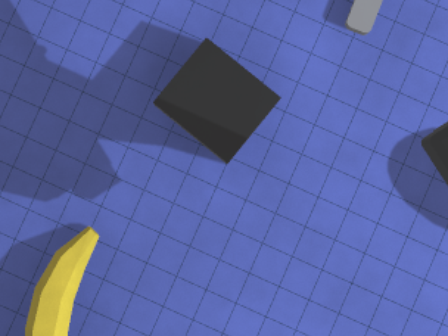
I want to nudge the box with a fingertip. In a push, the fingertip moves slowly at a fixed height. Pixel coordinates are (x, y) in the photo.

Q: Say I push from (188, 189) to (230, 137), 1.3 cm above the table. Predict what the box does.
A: It slides, and turns counterclockwise by about 20° (seen from above).
